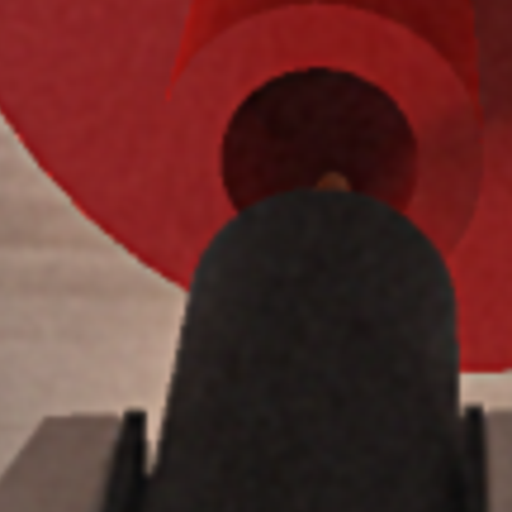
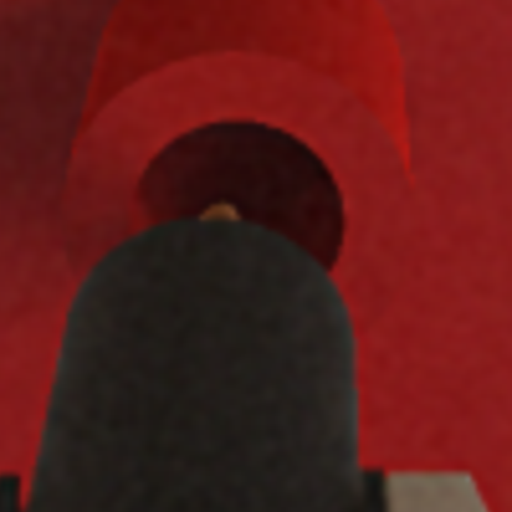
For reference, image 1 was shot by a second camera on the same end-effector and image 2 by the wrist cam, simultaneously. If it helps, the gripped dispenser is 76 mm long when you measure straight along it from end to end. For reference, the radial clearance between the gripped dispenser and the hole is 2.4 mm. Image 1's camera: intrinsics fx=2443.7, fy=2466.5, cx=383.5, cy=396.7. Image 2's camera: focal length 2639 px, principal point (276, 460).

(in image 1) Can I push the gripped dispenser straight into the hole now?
Yes. It's lined up and straight, so guide it straight in.
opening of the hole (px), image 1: (319, 163)
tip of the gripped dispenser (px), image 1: (333, 186)
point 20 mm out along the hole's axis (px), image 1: (310, 265)
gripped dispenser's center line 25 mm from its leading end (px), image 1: (321, 319)
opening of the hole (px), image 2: (237, 222)
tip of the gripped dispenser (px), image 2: (221, 217)
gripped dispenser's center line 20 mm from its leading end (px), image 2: (211, 327)
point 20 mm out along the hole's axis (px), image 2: (228, 331)
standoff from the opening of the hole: 2 mm
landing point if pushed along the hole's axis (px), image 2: (222, 207)
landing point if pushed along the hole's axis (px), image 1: (334, 177)
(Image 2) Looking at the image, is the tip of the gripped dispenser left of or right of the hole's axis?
left
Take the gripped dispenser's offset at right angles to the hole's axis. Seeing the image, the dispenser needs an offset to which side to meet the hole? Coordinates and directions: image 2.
The right
